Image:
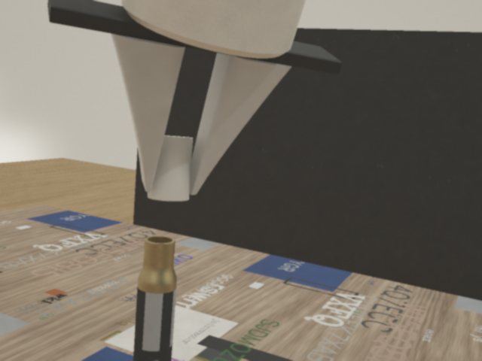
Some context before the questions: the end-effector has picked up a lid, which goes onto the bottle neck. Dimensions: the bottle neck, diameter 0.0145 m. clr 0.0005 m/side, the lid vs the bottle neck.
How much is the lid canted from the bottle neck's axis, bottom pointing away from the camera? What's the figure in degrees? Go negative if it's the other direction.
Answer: -4
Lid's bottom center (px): (168, 198)
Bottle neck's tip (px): (160, 239)
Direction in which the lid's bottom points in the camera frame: [-0.07, 0.99, 0.08]
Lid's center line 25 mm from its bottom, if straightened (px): (171, 145)
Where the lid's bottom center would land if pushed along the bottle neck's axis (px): (165, 239)
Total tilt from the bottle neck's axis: 4°
